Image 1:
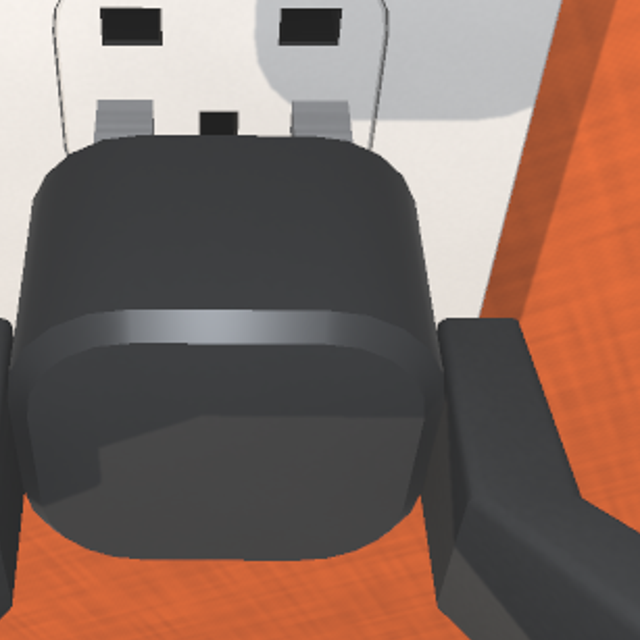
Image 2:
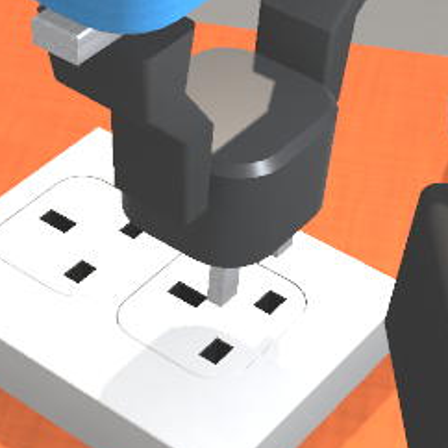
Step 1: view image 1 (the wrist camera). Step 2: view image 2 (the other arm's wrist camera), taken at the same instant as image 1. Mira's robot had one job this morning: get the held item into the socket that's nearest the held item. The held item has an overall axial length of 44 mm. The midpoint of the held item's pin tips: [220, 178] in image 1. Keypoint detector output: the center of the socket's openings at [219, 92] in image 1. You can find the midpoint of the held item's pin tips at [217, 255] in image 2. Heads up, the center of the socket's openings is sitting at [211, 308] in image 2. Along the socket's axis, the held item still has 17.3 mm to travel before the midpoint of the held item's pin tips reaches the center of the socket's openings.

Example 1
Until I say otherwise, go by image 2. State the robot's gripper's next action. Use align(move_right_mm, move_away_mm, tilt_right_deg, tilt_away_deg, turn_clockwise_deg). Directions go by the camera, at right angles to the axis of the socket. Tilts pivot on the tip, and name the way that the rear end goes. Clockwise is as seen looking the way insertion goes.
align(0.0, 0.0, 0, 0, 0)
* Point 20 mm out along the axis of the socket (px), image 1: [221, 192]
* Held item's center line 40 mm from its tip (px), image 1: [223, 434]
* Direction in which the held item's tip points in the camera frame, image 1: [0.01, -0.78, 0.62]
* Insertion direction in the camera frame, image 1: [0.00, -0.78, 0.62]
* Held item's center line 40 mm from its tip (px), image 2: [231, 117]
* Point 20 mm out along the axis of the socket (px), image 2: [217, 246]
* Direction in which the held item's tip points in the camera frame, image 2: [0.00, 0.71, 0.71]
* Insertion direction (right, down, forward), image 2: [0.00, 0.70, 0.71]
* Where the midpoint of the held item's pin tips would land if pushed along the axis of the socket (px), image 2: [212, 308]
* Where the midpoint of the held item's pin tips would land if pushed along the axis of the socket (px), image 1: [219, 92]
